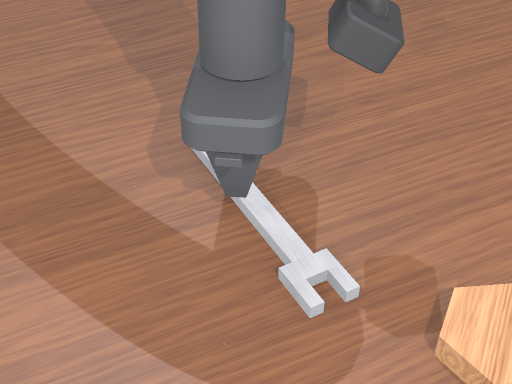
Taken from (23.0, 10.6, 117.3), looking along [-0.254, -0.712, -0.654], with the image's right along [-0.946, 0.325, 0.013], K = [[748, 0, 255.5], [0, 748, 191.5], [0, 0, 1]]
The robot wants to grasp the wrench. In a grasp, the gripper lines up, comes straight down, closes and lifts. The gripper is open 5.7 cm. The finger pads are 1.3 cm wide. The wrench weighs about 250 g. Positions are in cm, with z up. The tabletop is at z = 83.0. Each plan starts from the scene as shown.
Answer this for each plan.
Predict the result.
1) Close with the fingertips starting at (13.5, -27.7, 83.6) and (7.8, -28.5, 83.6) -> It's held firmly, and lifts cleanly.
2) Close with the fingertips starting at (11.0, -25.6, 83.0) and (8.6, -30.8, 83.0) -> A finger hits the wrench on the way in.
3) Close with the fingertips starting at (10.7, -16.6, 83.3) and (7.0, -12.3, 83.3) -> A finger hits the wrench on the way in.
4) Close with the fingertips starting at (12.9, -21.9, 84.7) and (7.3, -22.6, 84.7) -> The fingers miss it, and close on air.
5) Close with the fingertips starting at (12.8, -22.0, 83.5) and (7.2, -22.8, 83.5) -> It's held firmly, and lifts cleanly.
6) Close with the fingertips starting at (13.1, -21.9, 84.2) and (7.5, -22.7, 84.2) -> The fingers miss it, and close on air.
